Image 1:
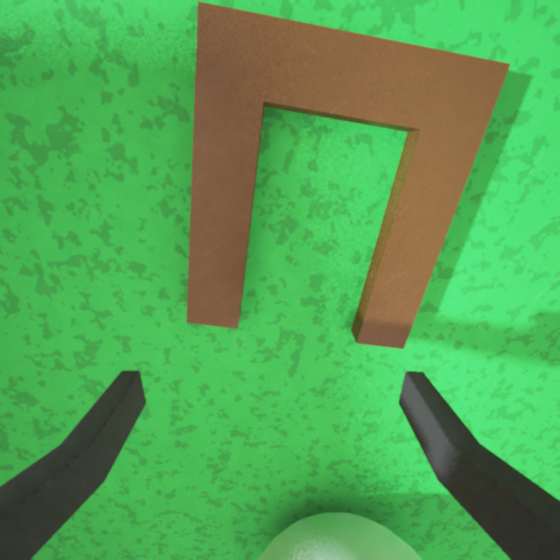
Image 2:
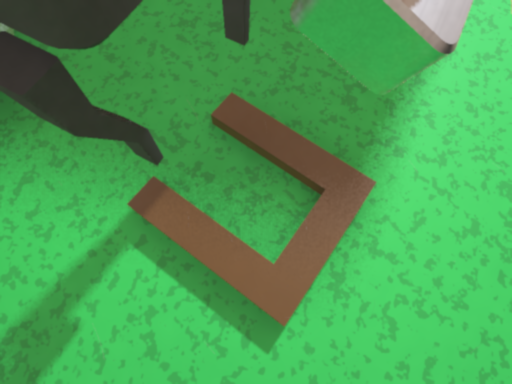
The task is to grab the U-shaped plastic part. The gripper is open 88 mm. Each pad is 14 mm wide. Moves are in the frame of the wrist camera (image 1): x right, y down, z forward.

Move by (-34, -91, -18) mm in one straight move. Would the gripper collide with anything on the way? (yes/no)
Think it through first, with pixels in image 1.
Path of the gripper's tip: (273, 387) to (150, 87)
Height above the table: 65 mm to 46 mm
Nothing is in the way.
Answer: no

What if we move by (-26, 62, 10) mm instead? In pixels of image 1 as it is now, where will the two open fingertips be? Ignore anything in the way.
(85, 543) and (320, 541)

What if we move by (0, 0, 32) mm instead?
(176, 361) and (372, 362)

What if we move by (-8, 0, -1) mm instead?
(116, 388) and (377, 389)
